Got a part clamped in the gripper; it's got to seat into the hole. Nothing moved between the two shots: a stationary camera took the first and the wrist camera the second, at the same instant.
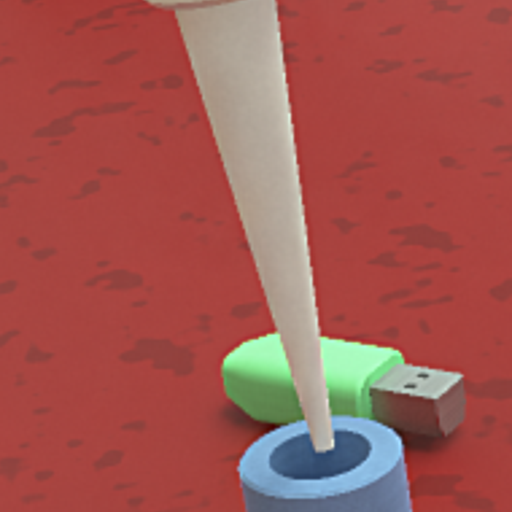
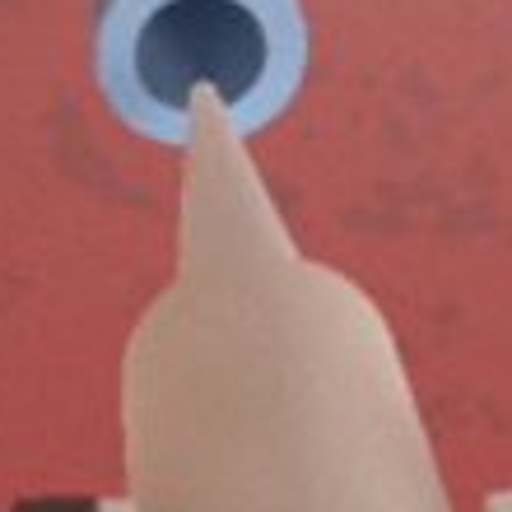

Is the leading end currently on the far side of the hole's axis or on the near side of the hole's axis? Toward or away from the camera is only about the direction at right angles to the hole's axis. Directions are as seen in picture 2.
far side
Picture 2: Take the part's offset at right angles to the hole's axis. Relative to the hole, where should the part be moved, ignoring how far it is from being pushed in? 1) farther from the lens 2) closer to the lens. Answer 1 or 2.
2
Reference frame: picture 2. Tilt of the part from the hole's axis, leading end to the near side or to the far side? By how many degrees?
far side, 8°
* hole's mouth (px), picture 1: [320, 454]
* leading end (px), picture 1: [324, 447]
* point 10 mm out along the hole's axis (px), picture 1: [307, 375]
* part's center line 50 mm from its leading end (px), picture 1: [228, 17]
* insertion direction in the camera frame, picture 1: [0.11, 0.88, 0.46]
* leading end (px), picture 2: [202, 94]
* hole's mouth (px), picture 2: [200, 53]
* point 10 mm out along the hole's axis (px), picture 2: [211, 105]
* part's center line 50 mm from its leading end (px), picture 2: [253, 349]
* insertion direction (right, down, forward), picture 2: [-0.02, -0.43, 0.90]
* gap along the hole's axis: 2.2 mm
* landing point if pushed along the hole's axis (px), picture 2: [200, 83]
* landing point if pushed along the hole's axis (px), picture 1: [327, 464]
